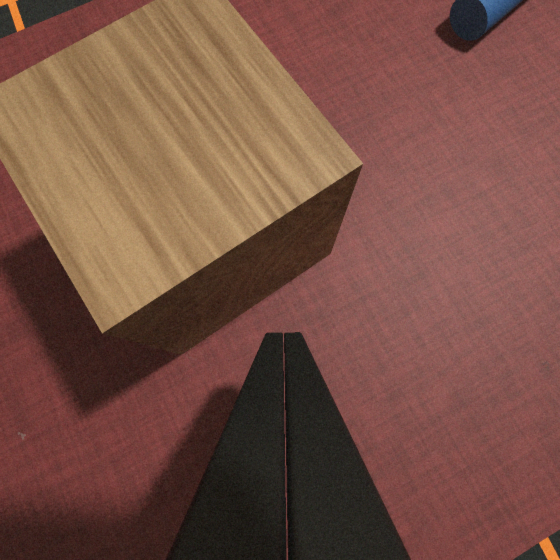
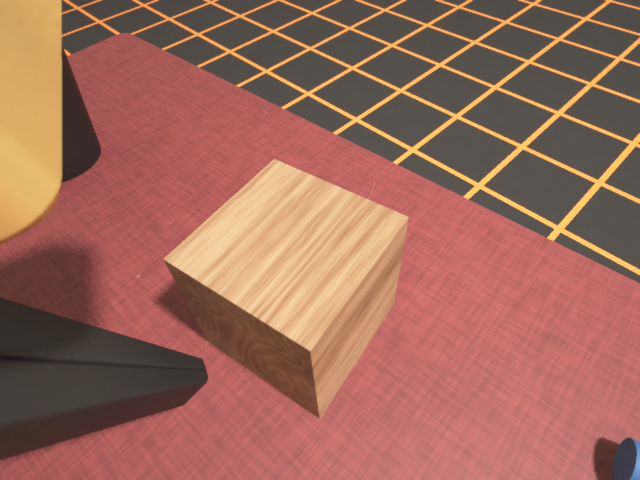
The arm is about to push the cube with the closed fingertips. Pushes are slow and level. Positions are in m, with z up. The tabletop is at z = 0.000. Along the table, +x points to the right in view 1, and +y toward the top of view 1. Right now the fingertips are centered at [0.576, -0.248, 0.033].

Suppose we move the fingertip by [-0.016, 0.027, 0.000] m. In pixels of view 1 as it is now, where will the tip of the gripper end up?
[221, 248]

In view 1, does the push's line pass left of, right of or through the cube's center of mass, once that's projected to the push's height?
Through it

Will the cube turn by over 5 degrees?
No.
